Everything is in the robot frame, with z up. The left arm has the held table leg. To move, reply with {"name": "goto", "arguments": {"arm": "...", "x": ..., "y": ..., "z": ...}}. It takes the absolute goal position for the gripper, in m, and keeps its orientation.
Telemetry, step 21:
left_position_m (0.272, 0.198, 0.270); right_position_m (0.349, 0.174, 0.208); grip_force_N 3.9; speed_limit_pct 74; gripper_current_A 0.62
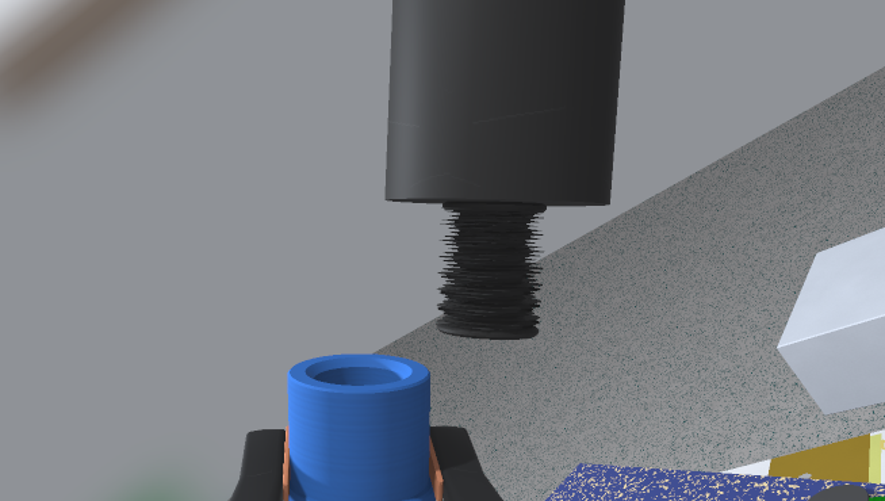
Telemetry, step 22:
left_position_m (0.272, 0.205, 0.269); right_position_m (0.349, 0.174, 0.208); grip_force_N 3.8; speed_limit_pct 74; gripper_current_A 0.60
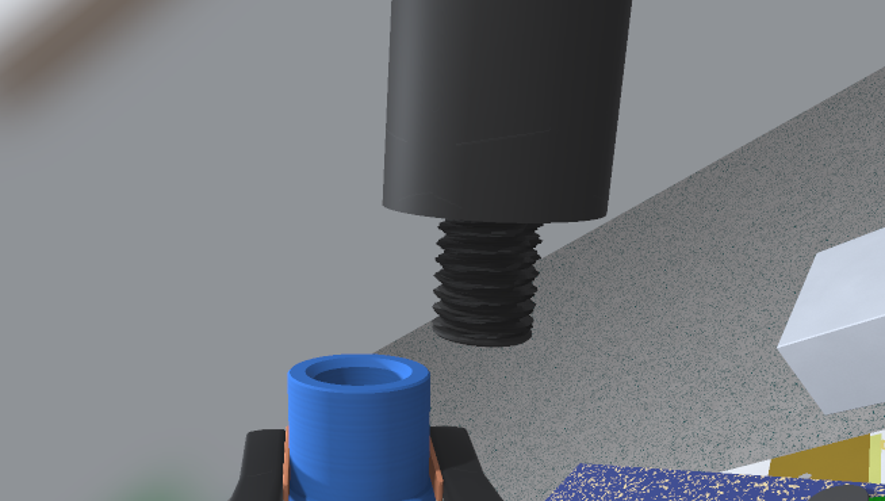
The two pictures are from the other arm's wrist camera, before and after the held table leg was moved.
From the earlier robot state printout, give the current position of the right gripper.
(0.349, 0.174, 0.208)

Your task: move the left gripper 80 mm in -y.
{"name": "goto", "arguments": {"arm": "left", "x": 0.272, "y": 0.125, "z": 0.269}}
